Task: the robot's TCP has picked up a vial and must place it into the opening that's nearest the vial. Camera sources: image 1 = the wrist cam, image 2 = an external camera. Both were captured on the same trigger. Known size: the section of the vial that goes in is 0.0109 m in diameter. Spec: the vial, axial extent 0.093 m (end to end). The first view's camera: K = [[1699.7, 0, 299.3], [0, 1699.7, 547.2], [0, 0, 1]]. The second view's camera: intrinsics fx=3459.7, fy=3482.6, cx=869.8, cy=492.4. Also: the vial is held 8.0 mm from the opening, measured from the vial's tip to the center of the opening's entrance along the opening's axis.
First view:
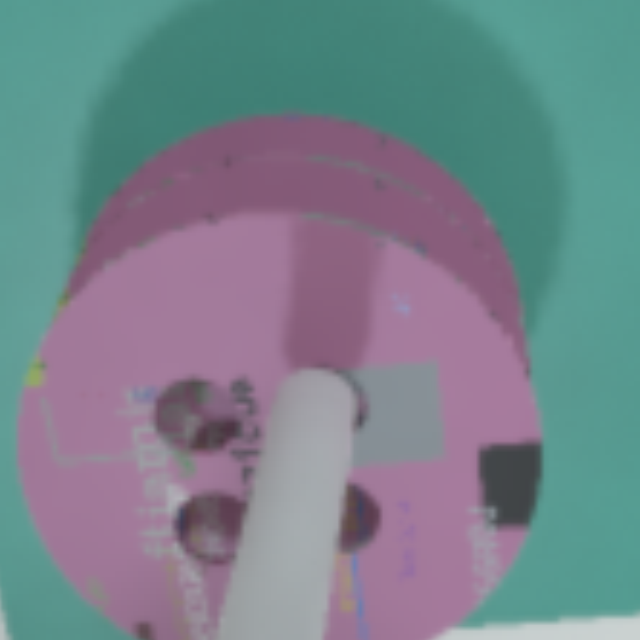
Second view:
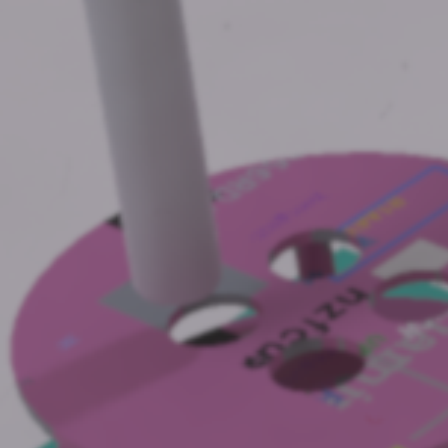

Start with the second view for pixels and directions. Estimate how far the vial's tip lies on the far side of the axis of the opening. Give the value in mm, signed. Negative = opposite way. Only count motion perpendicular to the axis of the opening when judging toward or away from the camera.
-3
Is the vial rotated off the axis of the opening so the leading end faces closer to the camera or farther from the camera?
Farther
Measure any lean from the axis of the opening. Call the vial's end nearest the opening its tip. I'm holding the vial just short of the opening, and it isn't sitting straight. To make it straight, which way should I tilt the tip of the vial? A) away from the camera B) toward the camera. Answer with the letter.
B
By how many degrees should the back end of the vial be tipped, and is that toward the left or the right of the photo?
2°, toward the left.
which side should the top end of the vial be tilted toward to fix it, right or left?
left
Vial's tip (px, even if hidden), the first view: [315, 403]
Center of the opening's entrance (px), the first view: [323, 406]
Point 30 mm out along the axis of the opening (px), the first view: [314, 518]
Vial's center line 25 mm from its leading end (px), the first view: [297, 498]
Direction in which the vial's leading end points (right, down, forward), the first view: [0.10, -0.52, 0.85]
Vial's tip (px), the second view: [178, 282]
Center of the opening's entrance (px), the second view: [215, 319]
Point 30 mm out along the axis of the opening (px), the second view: [174, 106]
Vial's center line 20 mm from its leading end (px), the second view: [155, 141]
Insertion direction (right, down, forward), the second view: [0.05, 0.80, 0.60]
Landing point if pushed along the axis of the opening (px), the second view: [190, 337]
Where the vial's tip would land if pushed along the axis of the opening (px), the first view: [318, 376]
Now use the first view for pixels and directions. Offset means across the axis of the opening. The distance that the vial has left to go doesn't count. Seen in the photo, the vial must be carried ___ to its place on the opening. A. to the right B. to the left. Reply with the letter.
A
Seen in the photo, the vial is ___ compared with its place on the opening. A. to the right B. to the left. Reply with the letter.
B
